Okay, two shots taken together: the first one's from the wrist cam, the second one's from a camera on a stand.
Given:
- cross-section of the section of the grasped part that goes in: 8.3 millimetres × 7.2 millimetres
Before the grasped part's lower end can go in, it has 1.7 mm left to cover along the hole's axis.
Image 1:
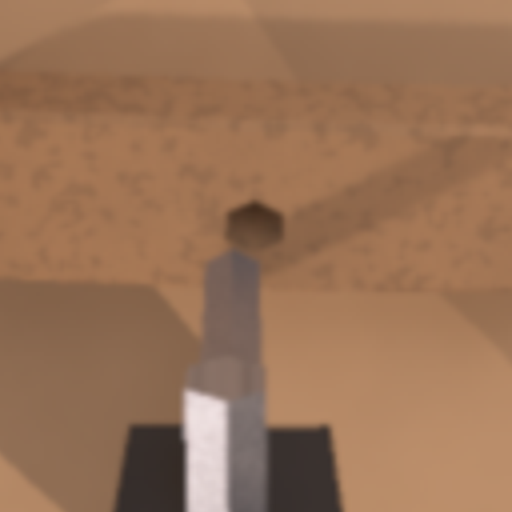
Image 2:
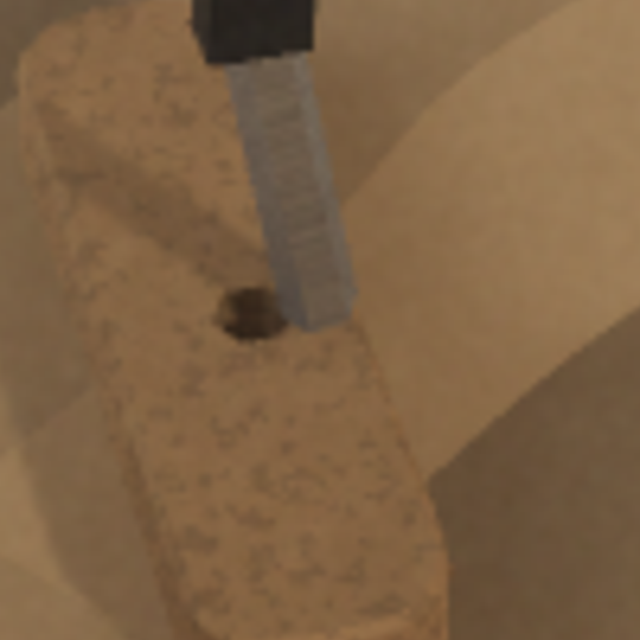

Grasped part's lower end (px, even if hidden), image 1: [232, 274]
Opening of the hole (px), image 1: [254, 227]
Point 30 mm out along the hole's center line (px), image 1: [254, 372]
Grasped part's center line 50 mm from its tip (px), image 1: [229, 490]
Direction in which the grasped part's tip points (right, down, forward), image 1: [-0.01, -0.24, 0.97]
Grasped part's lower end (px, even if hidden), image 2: [320, 307]
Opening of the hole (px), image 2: [252, 314]
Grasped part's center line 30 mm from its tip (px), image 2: [275, 105]
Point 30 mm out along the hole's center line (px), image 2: [250, 101]
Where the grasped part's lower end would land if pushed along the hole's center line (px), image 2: [320, 319]
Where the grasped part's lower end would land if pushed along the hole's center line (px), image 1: [233, 266]
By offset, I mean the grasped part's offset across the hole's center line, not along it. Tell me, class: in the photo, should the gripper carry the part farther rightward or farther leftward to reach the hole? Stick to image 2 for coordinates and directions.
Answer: It should carry it farther leftward.
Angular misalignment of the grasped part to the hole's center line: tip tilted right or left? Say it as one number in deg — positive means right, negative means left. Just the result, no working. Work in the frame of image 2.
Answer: 9
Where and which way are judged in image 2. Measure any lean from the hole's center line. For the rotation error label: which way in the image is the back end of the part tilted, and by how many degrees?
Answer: Left, 9°
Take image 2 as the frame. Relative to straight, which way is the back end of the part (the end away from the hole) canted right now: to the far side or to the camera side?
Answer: Camera side
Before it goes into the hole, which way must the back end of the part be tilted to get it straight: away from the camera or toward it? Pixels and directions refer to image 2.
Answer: The back end must be tilted 2° away from the camera.
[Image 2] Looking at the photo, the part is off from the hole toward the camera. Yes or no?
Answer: Yes
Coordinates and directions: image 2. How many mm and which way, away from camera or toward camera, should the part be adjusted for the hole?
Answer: 0.9 mm away from the camera.
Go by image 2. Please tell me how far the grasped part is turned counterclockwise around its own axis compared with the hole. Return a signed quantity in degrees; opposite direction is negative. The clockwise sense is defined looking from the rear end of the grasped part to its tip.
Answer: 2
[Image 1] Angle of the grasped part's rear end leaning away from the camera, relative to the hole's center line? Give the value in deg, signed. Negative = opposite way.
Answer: -9
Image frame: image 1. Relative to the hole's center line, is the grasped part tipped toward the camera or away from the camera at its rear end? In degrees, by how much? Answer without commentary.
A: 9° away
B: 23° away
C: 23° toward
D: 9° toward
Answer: D
